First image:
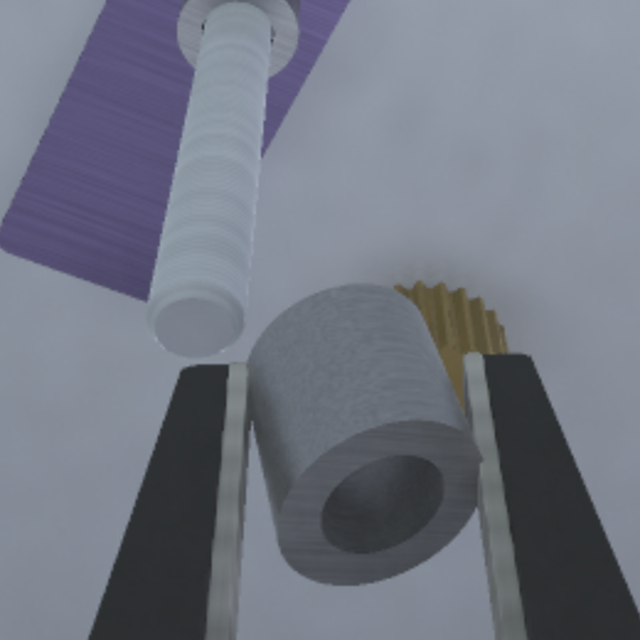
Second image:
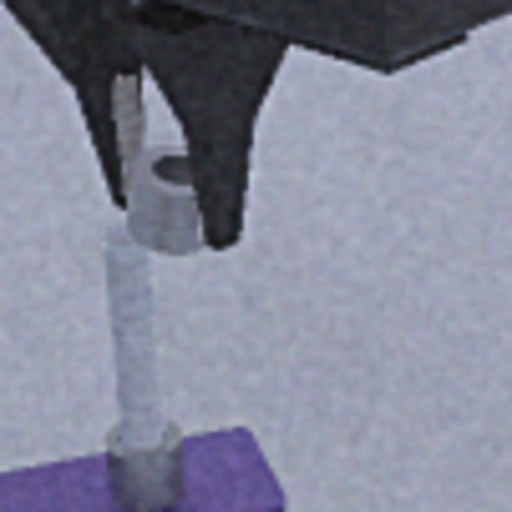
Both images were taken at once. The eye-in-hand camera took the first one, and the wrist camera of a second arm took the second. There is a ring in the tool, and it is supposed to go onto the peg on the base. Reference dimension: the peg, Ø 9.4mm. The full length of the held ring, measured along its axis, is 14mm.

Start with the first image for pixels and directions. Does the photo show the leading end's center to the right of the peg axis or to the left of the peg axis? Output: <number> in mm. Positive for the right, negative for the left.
13

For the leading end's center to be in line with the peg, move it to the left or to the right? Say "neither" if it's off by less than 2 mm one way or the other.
left
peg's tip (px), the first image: (194, 328)
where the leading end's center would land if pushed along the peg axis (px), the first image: (336, 318)

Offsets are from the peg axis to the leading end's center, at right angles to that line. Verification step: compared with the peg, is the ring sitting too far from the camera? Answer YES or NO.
NO

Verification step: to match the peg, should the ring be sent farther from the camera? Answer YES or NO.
YES
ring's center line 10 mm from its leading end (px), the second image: (177, 187)
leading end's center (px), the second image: (171, 229)
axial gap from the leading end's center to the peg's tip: 4 mm

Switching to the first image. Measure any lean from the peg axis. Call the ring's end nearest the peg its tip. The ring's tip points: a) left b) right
a

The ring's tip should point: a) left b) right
b
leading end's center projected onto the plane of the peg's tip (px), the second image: (172, 249)
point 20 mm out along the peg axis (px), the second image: (117, 138)
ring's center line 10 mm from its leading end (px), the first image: (368, 458)

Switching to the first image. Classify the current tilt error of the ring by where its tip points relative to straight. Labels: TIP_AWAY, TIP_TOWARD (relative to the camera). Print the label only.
TIP_AWAY

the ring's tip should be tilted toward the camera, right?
yes
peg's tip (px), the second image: (125, 230)
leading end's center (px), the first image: (337, 357)

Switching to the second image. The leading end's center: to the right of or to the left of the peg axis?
right

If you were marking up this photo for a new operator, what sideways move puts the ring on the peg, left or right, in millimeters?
Left, 9 mm
